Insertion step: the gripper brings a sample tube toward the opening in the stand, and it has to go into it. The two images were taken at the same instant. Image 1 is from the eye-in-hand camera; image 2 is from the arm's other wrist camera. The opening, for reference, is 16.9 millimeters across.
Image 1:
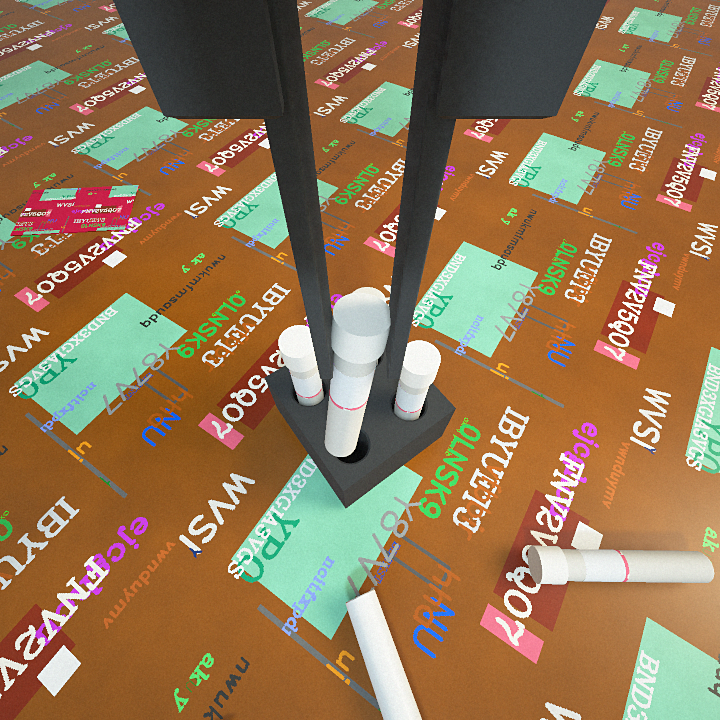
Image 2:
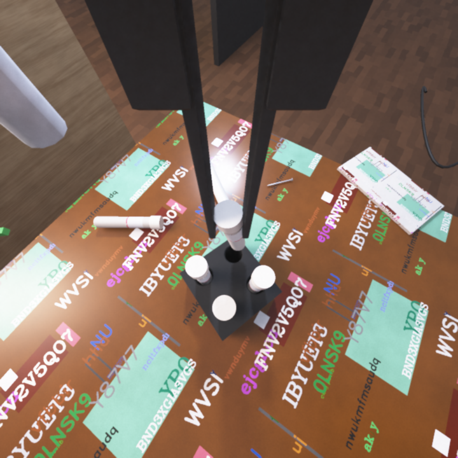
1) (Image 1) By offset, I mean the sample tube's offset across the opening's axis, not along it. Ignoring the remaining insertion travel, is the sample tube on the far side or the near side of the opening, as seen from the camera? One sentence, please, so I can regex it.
It is on the near side.
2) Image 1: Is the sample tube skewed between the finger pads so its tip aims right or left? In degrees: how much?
left, 6.6°
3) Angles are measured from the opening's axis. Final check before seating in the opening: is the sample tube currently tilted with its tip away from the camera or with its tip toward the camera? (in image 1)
It is tilted with its tip 5.7° toward the camera.
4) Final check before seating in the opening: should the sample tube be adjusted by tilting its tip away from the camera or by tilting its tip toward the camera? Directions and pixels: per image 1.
It should be adjusted by tilting its tip 5.7° away from the camera.
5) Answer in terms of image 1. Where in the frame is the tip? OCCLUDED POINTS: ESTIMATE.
(340, 443)
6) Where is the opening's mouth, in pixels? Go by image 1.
(350, 444)
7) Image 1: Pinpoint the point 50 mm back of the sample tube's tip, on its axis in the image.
(352, 374)
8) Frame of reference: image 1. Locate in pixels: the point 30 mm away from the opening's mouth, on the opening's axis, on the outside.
(349, 419)
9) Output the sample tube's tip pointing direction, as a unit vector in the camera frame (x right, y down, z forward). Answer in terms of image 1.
[-0.11, 0.60, 0.79]
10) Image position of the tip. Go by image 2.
(238, 243)
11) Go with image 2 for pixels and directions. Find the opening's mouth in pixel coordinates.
(233, 254)
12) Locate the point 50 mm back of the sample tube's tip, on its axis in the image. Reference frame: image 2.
(232, 228)
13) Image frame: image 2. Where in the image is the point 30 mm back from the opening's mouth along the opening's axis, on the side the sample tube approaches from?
(234, 244)
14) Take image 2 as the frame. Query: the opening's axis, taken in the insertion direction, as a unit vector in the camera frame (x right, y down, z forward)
[0.00, 0.38, 0.93]
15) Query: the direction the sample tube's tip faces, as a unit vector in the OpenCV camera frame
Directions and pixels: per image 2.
[0.11, 0.27, 0.96]
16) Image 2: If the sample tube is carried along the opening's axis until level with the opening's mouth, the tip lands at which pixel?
(237, 248)
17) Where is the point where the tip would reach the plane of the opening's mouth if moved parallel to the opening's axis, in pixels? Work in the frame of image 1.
(341, 455)
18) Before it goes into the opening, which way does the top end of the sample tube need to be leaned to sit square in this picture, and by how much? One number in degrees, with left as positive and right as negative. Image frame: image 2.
-5.7°
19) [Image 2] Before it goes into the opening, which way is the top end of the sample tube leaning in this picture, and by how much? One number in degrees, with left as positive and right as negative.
5.7°
